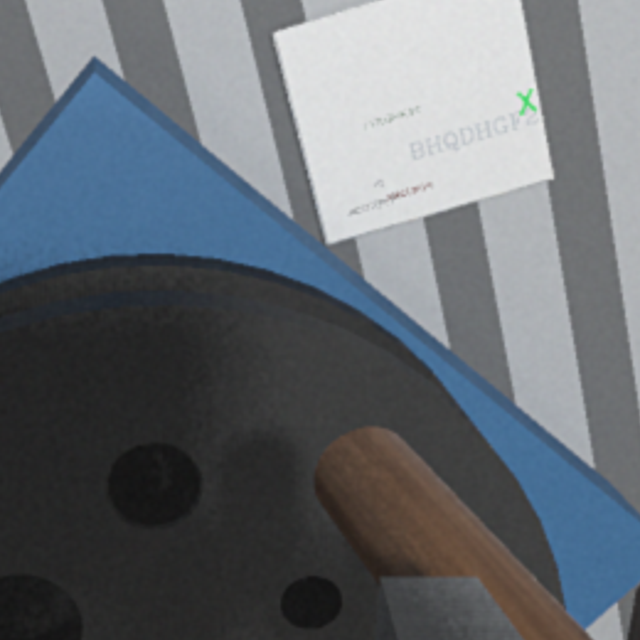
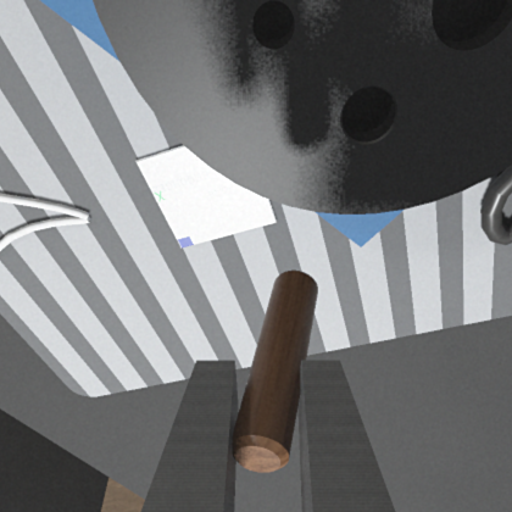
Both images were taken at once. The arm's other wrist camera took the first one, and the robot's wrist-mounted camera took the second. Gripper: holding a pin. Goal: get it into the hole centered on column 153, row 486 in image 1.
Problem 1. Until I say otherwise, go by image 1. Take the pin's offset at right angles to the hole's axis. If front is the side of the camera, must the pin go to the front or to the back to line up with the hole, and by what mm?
To the back, 15.0 mm.
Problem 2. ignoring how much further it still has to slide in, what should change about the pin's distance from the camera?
make it farther
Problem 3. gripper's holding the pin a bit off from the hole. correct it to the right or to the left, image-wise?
to the left
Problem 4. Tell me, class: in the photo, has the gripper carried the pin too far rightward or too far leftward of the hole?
It has carried it too far rightward.
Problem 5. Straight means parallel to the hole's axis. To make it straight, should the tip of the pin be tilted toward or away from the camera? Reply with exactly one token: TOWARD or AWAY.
AWAY
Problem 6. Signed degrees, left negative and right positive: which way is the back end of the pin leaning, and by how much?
+9°
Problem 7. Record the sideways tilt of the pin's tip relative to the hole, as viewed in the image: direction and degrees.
Left, 9°
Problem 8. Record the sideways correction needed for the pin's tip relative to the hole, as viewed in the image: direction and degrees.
Right, 9°
